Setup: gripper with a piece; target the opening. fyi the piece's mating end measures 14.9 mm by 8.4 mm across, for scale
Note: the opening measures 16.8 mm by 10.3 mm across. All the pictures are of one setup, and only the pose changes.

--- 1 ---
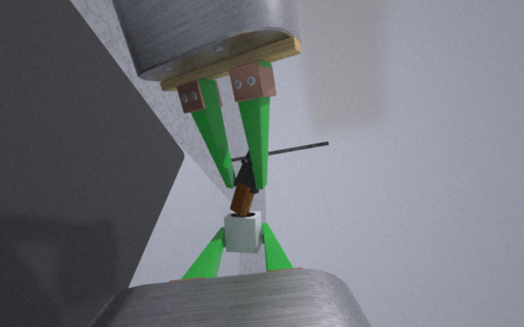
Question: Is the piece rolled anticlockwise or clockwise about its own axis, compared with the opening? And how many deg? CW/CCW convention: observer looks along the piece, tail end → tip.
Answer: 15° clockwise
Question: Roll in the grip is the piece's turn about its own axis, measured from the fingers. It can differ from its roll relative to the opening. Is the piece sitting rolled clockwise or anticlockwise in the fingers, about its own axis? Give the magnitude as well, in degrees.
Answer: 1° anticlockwise
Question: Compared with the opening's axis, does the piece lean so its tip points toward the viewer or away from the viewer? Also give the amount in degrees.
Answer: 8° away
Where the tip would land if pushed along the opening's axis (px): (239, 215)

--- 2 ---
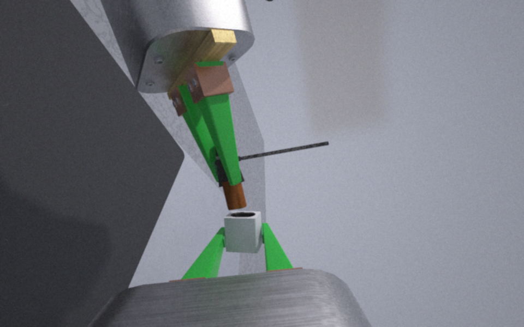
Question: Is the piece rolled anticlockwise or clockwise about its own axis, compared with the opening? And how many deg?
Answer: 10° clockwise
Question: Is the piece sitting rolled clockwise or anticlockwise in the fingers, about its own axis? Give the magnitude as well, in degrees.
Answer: 31° anticlockwise
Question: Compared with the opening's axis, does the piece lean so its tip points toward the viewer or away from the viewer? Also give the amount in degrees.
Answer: 3° toward
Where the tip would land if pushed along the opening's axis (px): (237, 214)

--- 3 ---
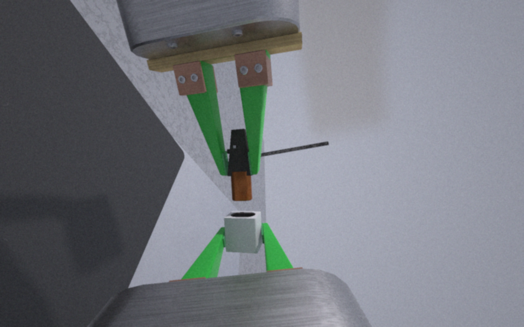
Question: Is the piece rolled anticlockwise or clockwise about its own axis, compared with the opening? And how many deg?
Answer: 0°
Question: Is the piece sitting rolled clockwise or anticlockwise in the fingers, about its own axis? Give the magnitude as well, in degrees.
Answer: 0°
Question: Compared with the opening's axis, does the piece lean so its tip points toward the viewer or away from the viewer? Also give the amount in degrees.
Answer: 0°
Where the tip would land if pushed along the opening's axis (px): (243, 214)

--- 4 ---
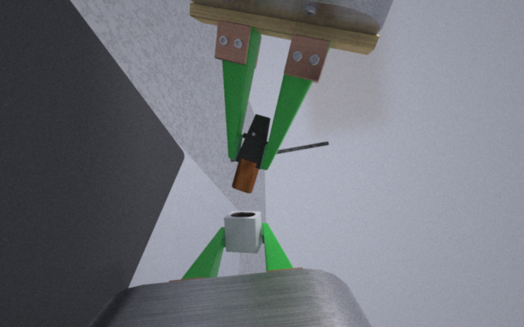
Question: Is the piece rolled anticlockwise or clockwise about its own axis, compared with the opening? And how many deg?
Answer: 0°
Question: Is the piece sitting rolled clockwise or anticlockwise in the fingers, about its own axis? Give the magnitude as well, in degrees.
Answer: 0°
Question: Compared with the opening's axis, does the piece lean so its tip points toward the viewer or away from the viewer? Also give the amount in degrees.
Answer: 8° away
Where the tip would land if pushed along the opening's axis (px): (243, 218)

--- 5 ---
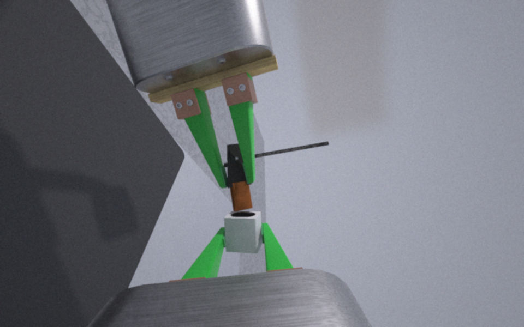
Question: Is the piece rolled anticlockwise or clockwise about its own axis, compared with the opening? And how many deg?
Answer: 26° anticlockwise
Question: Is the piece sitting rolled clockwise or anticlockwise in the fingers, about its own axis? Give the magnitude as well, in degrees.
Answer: 26° anticlockwise
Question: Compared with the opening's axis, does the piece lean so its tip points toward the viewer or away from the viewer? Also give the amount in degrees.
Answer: 9° toward
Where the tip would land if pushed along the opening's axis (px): (243, 212)

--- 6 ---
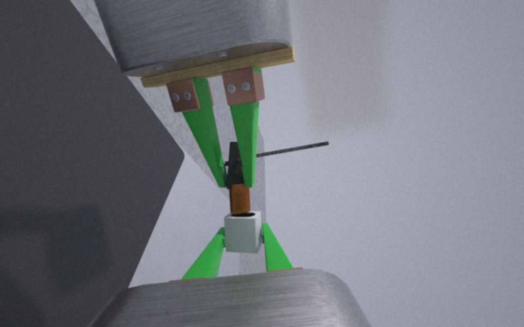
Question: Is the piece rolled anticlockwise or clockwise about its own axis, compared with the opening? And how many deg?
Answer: 27° anticlockwise
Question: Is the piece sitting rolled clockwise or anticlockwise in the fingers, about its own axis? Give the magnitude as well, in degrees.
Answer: 31° anticlockwise
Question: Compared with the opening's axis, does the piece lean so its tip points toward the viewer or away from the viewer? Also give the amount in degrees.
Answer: 0°
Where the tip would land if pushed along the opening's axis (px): (240, 214)

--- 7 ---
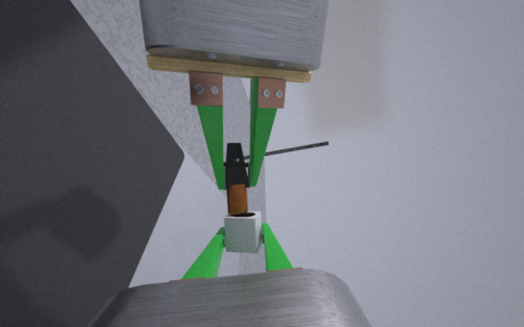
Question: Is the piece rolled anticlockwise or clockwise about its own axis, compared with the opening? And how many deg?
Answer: 31° anticlockwise
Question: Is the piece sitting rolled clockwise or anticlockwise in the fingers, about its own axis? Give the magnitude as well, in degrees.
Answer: 0°
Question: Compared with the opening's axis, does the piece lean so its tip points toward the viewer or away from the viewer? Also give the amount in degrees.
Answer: 2° toward
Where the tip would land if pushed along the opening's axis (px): (238, 214)

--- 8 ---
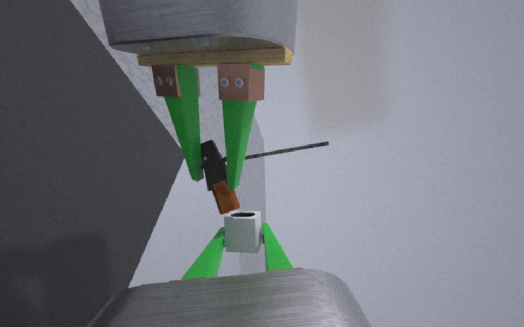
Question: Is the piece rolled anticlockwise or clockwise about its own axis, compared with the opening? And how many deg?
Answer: 2° anticlockwise
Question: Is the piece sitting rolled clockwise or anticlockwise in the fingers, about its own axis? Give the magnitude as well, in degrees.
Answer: 12° anticlockwise
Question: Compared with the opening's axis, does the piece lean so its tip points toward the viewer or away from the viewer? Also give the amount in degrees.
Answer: 10° toward
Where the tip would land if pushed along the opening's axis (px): (230, 218)
